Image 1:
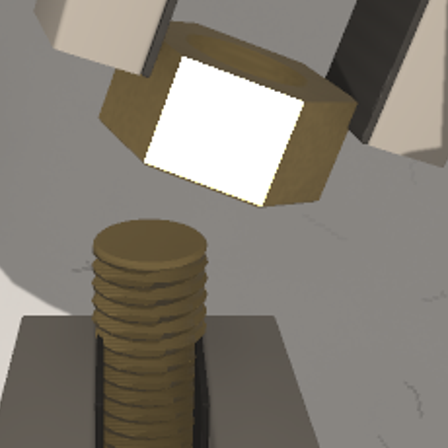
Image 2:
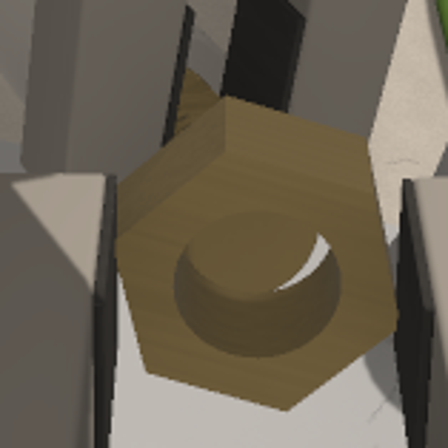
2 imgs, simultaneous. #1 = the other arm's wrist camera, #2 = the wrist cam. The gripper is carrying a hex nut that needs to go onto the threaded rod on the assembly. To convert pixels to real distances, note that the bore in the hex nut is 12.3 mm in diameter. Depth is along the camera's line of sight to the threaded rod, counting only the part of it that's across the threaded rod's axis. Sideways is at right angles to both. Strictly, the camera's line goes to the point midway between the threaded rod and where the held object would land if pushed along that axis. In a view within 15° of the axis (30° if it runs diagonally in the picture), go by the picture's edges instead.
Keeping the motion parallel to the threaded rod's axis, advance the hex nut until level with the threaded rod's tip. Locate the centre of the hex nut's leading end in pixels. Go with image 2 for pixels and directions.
[209, 170]

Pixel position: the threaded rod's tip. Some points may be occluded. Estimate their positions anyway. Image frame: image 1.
[150, 239]

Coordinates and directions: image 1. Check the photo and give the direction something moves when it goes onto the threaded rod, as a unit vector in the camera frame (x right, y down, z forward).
[0.00, 0.89, 0.46]

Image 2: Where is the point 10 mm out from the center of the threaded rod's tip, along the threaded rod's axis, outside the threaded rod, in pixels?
[301, 288]

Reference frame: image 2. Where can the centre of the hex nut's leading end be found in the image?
[255, 223]

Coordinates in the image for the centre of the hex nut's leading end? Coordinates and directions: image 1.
[207, 161]

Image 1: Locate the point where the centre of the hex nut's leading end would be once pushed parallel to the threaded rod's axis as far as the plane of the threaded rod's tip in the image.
[204, 263]

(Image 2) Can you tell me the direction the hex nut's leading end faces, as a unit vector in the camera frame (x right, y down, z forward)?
[0.02, -0.47, 0.88]

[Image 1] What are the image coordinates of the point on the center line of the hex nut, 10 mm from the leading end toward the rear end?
[246, 62]

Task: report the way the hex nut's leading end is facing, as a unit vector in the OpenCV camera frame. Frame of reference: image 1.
[-0.33, 0.87, 0.37]

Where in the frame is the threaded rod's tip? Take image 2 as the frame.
[256, 236]

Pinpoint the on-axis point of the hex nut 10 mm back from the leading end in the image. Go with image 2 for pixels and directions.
[257, 284]

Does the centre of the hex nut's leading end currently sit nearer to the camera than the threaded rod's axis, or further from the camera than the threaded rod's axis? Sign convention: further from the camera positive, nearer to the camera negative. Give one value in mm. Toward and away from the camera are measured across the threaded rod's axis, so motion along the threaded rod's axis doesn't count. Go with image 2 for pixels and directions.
-7.8

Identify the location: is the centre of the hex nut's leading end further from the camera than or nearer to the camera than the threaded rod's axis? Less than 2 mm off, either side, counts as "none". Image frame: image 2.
Nearer

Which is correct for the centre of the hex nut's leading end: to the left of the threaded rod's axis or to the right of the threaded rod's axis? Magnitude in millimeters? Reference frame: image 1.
Right, 5.5 mm
